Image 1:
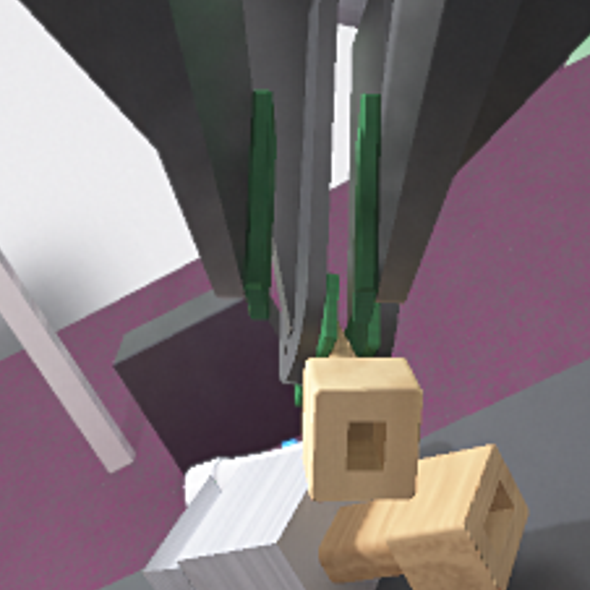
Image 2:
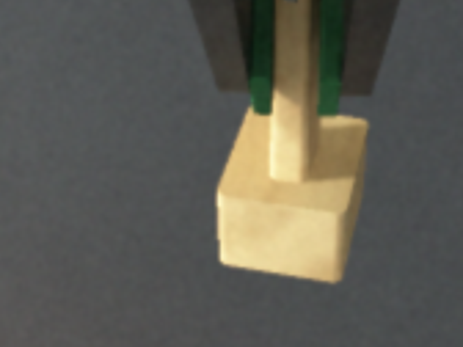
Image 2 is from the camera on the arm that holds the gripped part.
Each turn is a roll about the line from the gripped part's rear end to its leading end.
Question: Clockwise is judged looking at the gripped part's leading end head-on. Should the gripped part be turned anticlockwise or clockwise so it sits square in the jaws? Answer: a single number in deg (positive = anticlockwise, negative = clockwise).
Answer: -10
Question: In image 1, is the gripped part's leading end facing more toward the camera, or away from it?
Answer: toward
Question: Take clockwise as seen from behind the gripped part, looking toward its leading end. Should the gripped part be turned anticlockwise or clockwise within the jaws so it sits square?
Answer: anticlockwise
